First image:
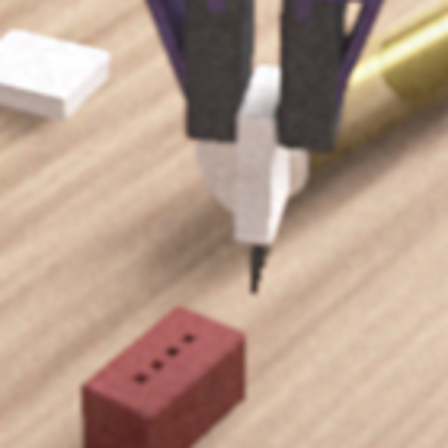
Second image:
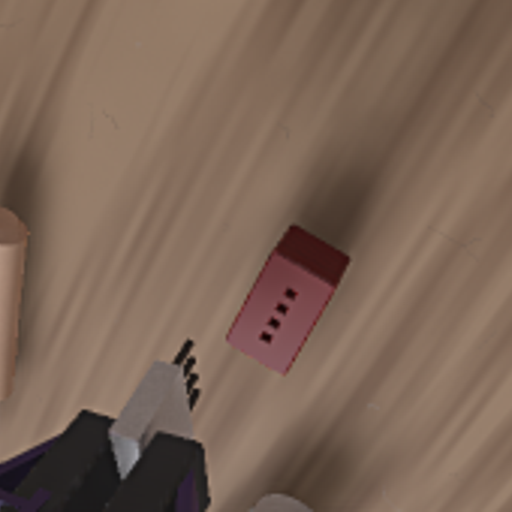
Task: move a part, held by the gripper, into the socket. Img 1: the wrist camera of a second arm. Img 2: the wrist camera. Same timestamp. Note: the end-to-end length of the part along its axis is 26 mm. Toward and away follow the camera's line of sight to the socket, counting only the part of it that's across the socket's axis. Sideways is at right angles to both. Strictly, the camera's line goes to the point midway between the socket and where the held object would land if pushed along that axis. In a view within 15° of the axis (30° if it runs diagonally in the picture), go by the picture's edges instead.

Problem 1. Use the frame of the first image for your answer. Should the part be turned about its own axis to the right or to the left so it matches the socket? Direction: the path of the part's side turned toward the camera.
Left
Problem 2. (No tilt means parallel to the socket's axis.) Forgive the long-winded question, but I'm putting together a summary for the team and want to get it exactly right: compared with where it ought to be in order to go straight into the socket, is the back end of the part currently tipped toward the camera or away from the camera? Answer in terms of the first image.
Away
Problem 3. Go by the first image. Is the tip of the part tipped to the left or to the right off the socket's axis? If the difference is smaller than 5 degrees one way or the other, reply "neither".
neither
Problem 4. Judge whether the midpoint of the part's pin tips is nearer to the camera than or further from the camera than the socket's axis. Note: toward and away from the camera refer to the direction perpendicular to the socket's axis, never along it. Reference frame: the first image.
Further
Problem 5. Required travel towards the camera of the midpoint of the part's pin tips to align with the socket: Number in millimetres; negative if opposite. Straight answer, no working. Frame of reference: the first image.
+5.0
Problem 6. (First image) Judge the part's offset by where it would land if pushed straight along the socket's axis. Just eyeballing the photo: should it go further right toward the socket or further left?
It should go further left.
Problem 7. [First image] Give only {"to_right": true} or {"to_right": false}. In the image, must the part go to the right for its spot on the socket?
{"to_right": false}
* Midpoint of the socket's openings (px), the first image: (164, 357)
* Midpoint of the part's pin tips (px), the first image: (260, 273)
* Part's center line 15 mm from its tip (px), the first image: (263, 169)
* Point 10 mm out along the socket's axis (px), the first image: (164, 294)
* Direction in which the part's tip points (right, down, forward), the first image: [-0.02, 0.94, 0.35]
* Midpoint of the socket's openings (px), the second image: (278, 316)
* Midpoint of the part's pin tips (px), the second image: (193, 367)
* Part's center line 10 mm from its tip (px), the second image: (171, 405)
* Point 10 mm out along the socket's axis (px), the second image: (259, 347)
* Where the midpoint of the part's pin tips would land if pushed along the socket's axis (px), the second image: (214, 337)
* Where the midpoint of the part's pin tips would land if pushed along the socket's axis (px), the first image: (259, 335)
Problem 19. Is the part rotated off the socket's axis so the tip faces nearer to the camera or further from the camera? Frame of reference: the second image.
Nearer
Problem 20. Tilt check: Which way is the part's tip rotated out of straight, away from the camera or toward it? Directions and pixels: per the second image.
The tip is rotated 5.1° toward the camera.
